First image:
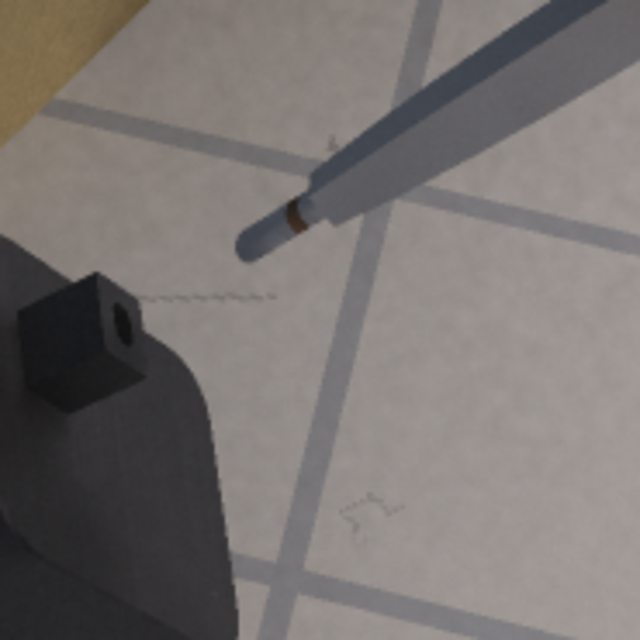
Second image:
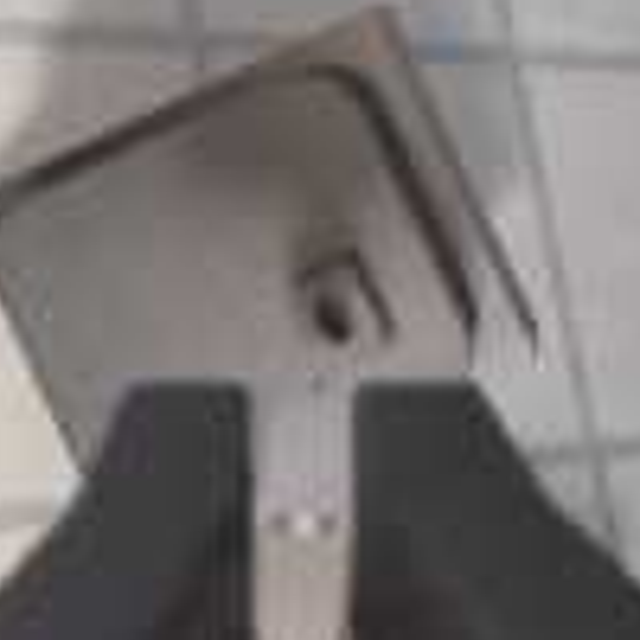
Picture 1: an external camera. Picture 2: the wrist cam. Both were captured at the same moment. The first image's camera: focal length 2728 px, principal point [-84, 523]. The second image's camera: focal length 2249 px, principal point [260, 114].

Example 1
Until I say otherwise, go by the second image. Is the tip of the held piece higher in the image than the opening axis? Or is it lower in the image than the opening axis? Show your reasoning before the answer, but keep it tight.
Leading end at [313, 391], opening at [334, 320]
Gap along the axis ≈ 11.8 mm
Pushed straight in, it lands at [326, 368]
Its miss has a component of 48.0 px down in the image
Scale that way ≈ 10.96 px/mm
Offset = 48.0 / 10.96 = 4.4 mm
Final answer: lower

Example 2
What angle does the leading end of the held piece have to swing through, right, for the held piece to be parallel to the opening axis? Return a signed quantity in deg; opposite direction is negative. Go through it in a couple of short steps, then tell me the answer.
Leading end at [313, 391]
50 mm back along its center line: [304, 571]
If it were straight, that would be at [233, 529]
The difference has a component of 70.6 px right
At about 15.66 px/mm, that's 70.6 / 15.66 = 4.5 mm
Its rear end leans asin(4.5 / 50) = 5° that way, so its leading end points left
Final answer: 5

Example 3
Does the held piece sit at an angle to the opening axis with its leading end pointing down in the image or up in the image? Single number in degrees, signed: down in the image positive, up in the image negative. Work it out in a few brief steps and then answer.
Leading end at [313, 391]
50 mm back along its center line: [304, 571]
If it were straight, that would be at [233, 529]
The difference has a component of 41.3 px down in the image
At about 15.58 px/mm, that's 41.3 / 15.58 = 2.7 mm
Its rear end leans asin(2.7 / 50) = 3° that way, so its leading end points up in the image
Final answer: -3

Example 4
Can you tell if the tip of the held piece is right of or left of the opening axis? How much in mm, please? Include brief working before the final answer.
Leading end at [313, 391], opening at [334, 320]
Gap along the axis ≈ 11.8 mm
Pushed straight in, it lands at [326, 368]
Its miss has a component of 7.8 px left
Scale that way ≈ 10.99 px/mm
Offset = 7.8 / 10.99 = 0.7 mm
Final answer: left, 0.7 mm

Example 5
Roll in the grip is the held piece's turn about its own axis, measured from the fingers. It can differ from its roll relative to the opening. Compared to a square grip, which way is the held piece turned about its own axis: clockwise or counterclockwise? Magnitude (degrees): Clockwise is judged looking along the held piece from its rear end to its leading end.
Can't tell exactly from this view: probably between 16° clockwise and 15° counterclockwise. A closer look or another angle would help.
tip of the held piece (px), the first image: [242, 250]
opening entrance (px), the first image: [123, 324]
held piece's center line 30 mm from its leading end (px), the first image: [524, 73]
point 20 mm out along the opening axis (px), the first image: [310, 235]
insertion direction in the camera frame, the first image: [-0.78, 0.35, 0.52]
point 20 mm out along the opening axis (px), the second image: [311, 355]
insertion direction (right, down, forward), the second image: [0.12, -0.05, 0.99]
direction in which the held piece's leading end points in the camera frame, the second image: [0.03, -0.11, 0.99]
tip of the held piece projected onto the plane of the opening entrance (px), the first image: [134, 302]
